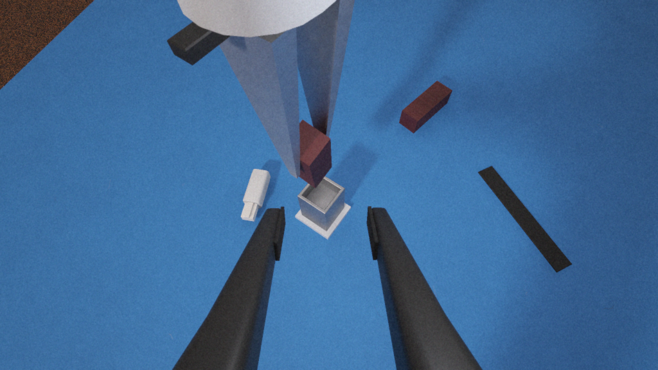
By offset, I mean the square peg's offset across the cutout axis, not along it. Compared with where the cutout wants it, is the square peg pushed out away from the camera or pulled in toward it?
Pushed out
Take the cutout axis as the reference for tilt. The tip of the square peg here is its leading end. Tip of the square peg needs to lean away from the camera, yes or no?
No
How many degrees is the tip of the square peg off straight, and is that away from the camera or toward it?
15°, away from the camera
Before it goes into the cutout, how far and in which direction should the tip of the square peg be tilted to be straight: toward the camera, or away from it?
15° toward the camera
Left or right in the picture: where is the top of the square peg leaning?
Left
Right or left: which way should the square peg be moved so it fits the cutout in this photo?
right
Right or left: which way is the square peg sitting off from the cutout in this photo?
left
